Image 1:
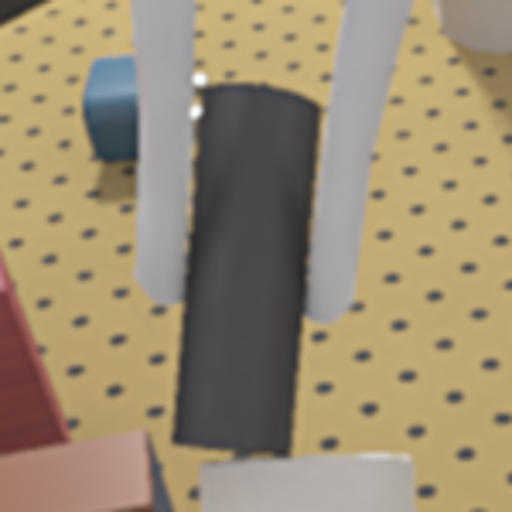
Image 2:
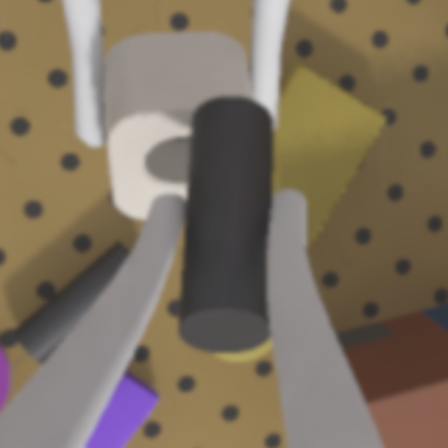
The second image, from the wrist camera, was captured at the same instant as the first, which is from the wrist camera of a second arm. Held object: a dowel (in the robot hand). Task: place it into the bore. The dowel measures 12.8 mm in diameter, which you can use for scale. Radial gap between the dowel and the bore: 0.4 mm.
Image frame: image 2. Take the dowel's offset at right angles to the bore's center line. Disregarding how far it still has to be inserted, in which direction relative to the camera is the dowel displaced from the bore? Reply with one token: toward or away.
toward
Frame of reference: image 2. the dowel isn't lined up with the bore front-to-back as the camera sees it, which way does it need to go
back, away from the camera
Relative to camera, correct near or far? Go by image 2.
Far
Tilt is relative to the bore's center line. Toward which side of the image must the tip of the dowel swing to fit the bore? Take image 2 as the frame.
Left
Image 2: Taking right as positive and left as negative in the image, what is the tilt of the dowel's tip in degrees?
7°
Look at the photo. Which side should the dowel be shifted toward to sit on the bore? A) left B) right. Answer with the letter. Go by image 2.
A
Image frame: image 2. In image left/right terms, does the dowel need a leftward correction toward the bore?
Yes
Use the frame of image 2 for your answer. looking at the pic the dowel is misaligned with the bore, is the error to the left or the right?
to the right
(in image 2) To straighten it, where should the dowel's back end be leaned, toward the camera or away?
It should be leaned away from the camera.
